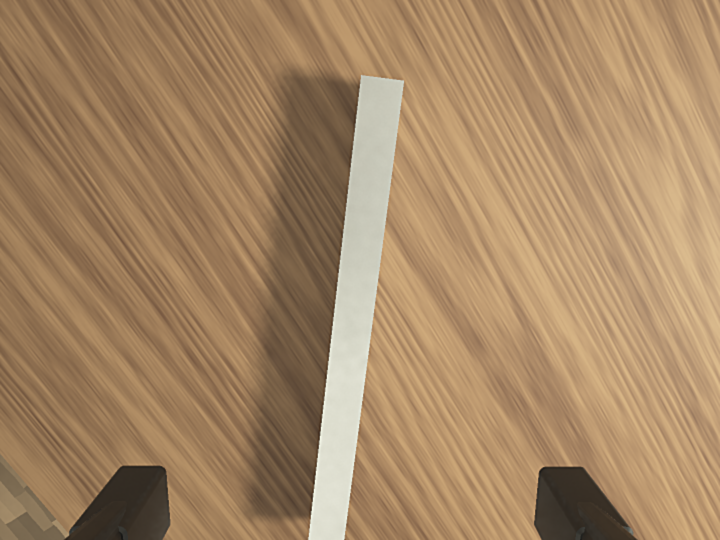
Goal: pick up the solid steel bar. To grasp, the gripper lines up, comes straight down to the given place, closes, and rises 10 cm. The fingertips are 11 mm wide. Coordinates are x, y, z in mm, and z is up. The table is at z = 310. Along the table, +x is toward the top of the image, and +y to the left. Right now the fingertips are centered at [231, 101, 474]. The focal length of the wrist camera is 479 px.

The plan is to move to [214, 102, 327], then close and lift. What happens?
It's held firmly, and lifts cleanly.

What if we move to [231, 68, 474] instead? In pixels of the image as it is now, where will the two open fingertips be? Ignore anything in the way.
[338, 495] and [701, 495]

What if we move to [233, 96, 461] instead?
[211, 447] and [536, 448]

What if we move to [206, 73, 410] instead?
[328, 433] and [541, 434]
